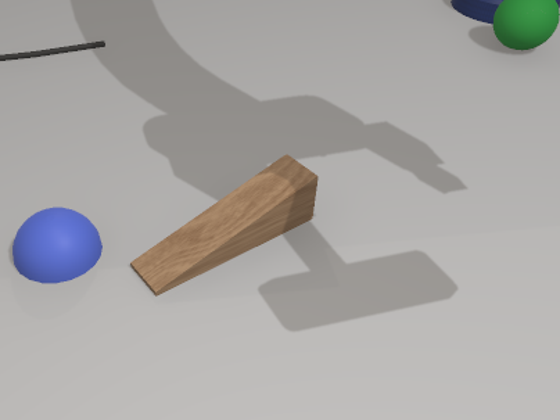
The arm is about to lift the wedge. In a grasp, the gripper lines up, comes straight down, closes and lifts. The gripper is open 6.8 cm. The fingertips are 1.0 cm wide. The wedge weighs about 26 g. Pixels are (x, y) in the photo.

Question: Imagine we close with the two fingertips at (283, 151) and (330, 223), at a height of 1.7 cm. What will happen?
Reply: It slips out as the fingers close.
